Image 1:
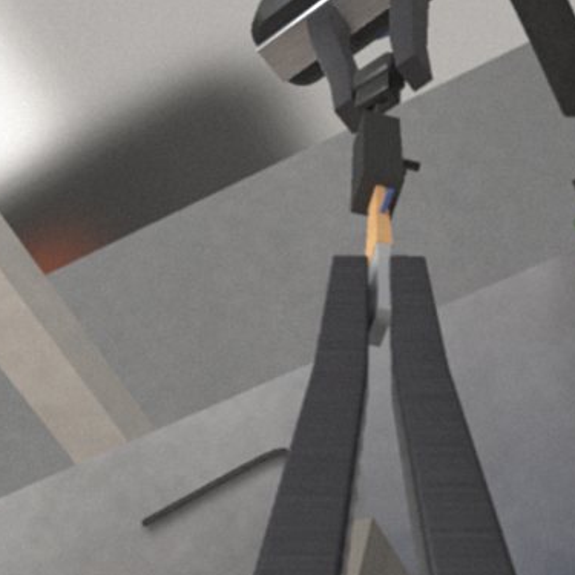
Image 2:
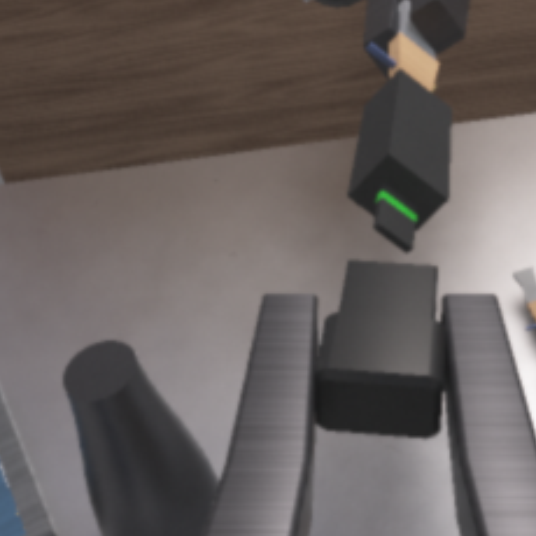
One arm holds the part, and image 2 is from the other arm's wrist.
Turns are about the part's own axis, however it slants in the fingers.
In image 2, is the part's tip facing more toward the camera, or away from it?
toward

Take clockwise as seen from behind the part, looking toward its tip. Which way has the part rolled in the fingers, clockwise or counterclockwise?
clockwise
